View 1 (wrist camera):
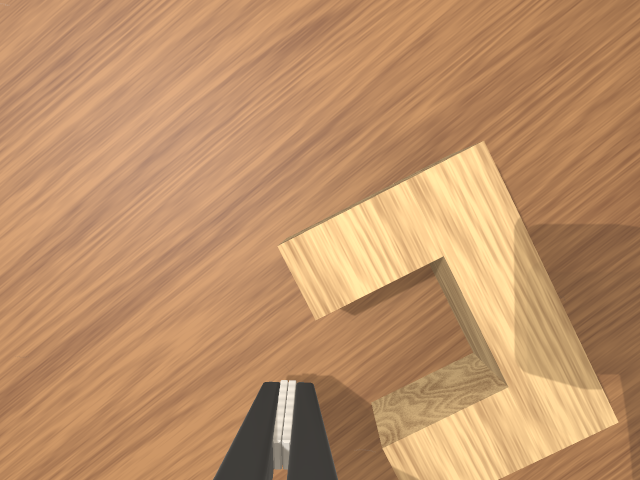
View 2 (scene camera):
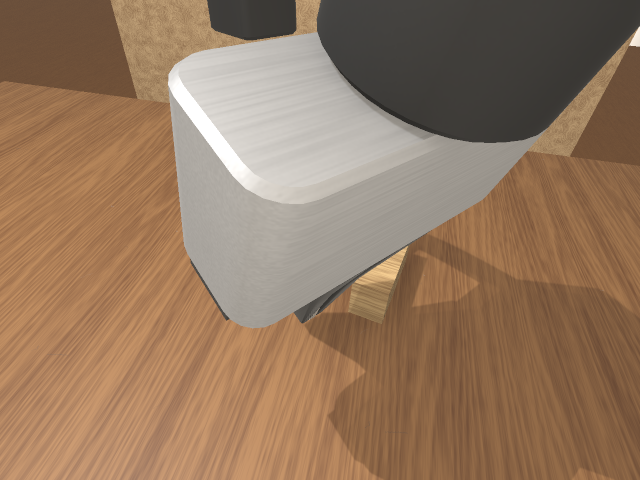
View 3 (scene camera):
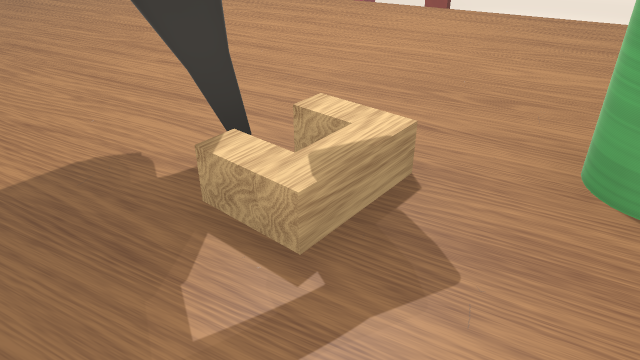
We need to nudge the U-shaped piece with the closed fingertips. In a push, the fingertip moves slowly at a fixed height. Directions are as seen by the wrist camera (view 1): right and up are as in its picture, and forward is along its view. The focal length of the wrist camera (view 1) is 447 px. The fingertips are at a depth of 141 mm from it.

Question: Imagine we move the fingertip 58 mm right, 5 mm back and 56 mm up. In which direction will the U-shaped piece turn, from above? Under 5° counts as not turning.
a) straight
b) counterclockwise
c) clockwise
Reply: c

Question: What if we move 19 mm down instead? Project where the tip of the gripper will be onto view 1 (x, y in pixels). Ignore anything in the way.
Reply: (288, 451)

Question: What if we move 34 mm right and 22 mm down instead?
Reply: (395, 463)
